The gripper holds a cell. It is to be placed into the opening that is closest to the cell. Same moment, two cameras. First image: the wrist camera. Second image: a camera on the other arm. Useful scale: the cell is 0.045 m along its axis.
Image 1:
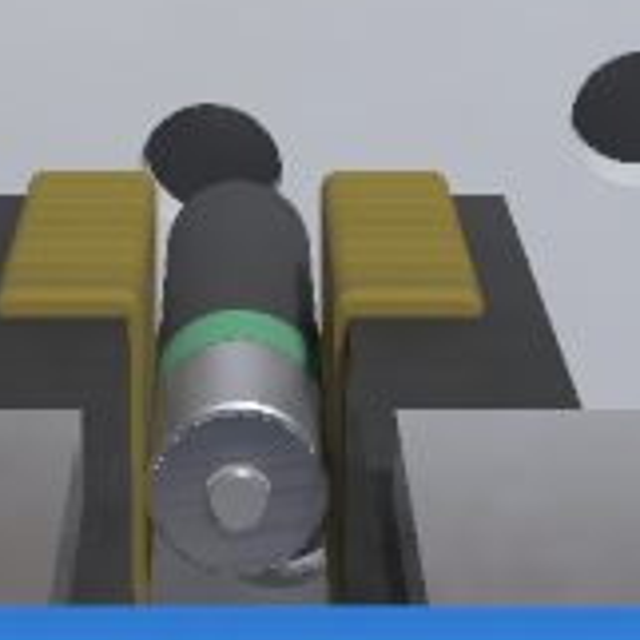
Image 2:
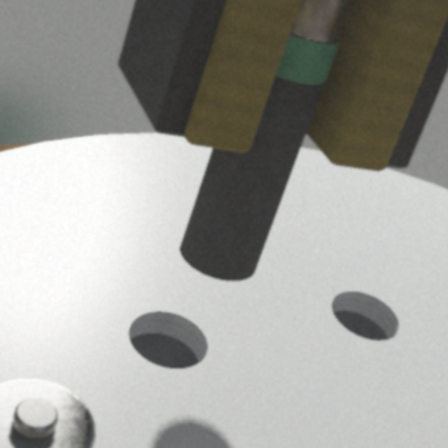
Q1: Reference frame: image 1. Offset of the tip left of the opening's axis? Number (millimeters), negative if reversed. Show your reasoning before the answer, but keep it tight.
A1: Tip at x=238, y=247, opening at x=211, y=169
Gap along the axis ≈ 14.2 mm
Pushed straight in, it lands at x=249, y=170
Its miss has a component of 37.9 px right
Scale that way ≈ 12.65 px/mm
Offset = 37.9 / 12.65 = 3.0 mm
=> -3.0
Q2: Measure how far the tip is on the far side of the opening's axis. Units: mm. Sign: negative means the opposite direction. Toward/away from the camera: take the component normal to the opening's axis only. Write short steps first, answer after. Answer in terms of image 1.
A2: Image 1: tip at x=238, y=247, opening at x=211, y=169
Image 2: tip at x=216, y=261, opening at x=168, y=339
Let g be the gap along the axis, d the offset away from image 1's camera, and s the offset to the right in image 1
s ≈ 3.0 mm
In image 1 it looks 5.3 mm out along the axis: 0.4 g + 0.91 d - 0.02 s = 5.3
In image 2 it looks 11.6 mm out along the axis: 0.75 g - 0.63 d + 0.2 s = 11.6
Solving: g = 14.3 mm, d = -0.4 mm
=> -0.4
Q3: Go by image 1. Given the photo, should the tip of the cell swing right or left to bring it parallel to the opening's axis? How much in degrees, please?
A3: 2° right
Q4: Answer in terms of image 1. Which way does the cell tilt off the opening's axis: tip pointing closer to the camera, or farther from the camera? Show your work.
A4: Tip at x=238, y=247
30 mm back along its center line: x=238, y=399
If it were straight, that would be at x=208, y=454
The difference has a component of 56.7 px closer to the camera
At about 14.06 px/mm, that's 56.7 / 14.06 = 4.0 mm
Its back end leans asin(4.0 / 30) = 8° that way, so its tip points farther from the camera
=> Farther
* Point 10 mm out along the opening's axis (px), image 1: x=201, y=222
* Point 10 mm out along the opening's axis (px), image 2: x=187, y=284
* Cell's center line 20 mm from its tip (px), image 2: x=263, y=126
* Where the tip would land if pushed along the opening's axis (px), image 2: x=189, y=339
